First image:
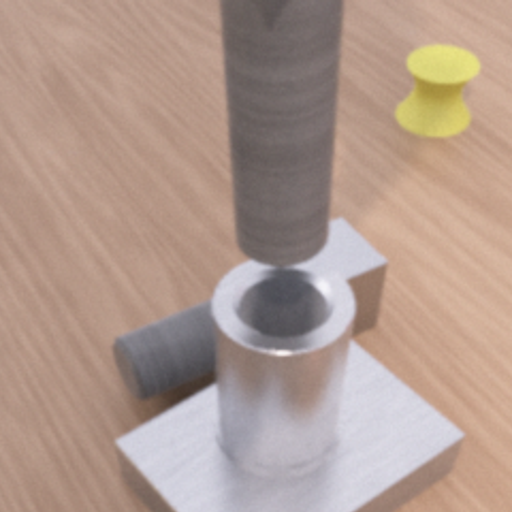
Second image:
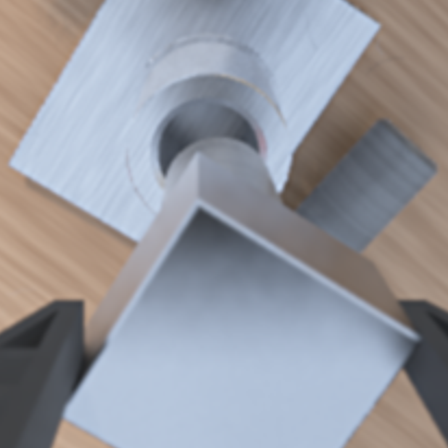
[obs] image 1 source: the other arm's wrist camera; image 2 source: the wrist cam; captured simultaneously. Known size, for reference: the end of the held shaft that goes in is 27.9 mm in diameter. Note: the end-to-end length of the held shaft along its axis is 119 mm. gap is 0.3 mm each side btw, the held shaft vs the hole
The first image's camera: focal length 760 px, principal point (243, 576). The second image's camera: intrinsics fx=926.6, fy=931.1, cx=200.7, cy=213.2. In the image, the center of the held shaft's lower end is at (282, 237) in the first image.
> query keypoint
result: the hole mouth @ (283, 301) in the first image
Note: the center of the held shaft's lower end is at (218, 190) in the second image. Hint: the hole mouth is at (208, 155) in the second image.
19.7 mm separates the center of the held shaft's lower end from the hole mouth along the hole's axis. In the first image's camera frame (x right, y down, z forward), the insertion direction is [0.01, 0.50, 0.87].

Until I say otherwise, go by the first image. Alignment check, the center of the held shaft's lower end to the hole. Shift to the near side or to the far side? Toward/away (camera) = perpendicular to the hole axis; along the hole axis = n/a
near side
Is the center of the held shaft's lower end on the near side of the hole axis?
no
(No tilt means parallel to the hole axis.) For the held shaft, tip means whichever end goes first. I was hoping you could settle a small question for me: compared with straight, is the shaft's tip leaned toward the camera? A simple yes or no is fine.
No
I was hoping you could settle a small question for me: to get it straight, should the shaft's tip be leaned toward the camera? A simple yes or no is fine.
Yes
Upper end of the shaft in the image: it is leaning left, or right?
left
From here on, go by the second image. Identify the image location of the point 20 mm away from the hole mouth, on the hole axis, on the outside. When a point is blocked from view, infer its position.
(209, 176)
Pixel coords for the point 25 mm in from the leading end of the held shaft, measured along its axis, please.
(220, 212)
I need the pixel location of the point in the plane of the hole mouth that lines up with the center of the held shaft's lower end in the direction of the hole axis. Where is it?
(217, 168)
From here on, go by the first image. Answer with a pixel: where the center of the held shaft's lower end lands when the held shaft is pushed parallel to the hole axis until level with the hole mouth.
(280, 292)
